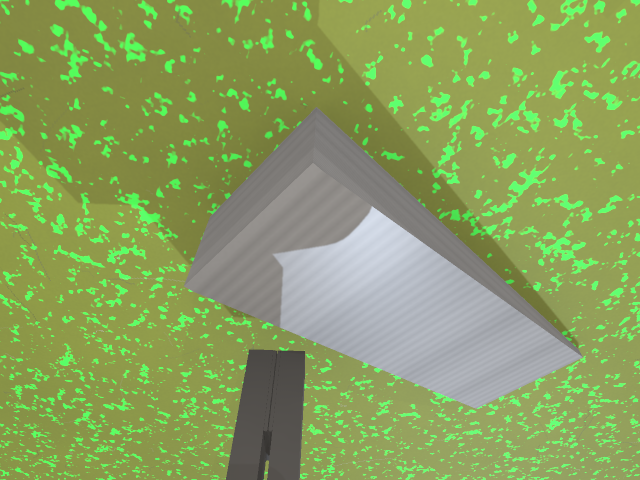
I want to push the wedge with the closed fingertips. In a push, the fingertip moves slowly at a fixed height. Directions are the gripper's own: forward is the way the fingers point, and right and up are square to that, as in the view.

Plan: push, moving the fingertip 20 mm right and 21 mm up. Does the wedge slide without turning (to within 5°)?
Yes

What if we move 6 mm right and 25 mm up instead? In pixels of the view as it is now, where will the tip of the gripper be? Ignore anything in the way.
(300, 302)

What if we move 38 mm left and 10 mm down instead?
(150, 384)

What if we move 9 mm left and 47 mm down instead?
(255, 451)

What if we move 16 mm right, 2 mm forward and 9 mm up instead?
(337, 341)
